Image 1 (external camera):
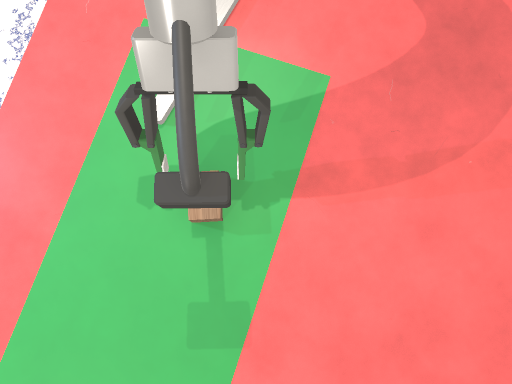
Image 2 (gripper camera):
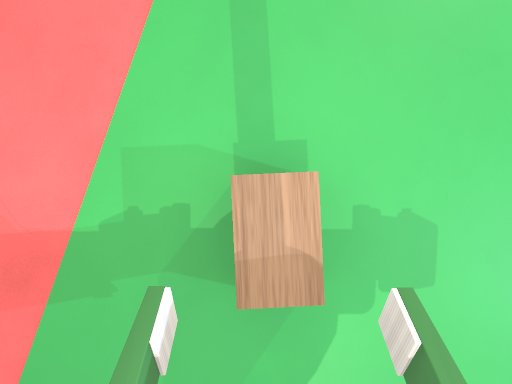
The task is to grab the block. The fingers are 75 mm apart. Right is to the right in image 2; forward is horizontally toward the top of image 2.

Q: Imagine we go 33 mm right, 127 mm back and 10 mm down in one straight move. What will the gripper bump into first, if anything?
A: Nothing
